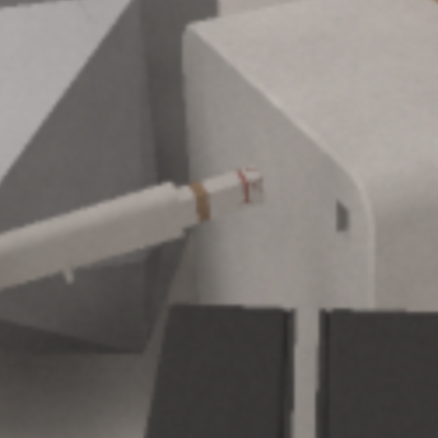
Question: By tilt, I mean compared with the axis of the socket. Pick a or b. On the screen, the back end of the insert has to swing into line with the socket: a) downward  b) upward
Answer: b
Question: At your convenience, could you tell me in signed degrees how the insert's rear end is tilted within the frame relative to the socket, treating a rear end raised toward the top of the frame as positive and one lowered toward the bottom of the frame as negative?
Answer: -2.8°
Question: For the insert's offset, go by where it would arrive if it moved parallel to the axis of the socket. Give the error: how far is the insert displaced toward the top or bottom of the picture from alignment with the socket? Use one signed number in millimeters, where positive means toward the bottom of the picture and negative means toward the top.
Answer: -7.0 mm
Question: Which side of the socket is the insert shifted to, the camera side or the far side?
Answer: The far side, 5.0 mm.
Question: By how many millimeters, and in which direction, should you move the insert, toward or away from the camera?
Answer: 5.0 mm toward the camera
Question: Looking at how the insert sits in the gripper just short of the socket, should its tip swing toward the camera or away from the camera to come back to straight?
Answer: Its tip should swing 5.6° away from the camera.
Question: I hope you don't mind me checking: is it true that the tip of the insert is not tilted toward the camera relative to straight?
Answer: No
